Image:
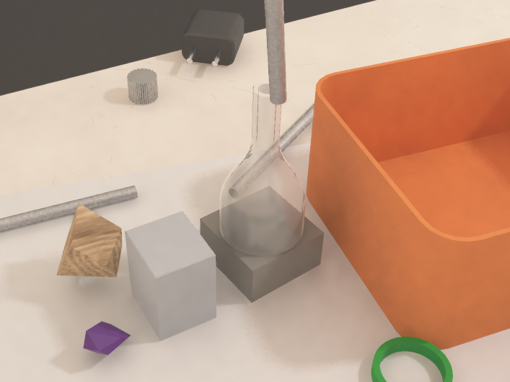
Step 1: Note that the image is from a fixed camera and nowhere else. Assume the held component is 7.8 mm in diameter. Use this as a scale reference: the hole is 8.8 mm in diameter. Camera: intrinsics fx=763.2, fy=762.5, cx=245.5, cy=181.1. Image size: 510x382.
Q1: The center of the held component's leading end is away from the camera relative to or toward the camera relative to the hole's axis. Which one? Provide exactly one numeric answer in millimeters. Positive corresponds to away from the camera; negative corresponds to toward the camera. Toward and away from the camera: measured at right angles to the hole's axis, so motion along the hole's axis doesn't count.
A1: -9
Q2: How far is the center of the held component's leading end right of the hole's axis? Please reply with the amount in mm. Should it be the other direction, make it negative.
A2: 5
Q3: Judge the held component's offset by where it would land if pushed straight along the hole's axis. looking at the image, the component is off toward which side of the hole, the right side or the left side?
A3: the right side
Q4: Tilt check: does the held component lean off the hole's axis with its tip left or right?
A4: Right
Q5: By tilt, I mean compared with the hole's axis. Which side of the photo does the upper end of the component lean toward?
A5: The left.
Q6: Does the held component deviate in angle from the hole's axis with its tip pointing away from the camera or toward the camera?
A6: Away
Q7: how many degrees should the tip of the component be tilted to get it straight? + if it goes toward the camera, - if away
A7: +5°
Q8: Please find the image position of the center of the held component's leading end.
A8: [278, 99]
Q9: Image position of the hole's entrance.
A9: [267, 88]
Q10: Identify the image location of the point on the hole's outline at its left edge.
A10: [258, 88]
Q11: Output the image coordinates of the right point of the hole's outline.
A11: [277, 89]
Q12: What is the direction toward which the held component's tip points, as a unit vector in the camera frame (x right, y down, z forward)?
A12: [0.07, 0.70, 0.71]
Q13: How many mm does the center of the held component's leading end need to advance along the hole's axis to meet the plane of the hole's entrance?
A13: 1 mm
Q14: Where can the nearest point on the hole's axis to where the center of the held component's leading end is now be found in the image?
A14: [267, 87]
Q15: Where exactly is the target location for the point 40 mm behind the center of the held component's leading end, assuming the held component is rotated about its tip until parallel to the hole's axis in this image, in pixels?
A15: [282, 20]
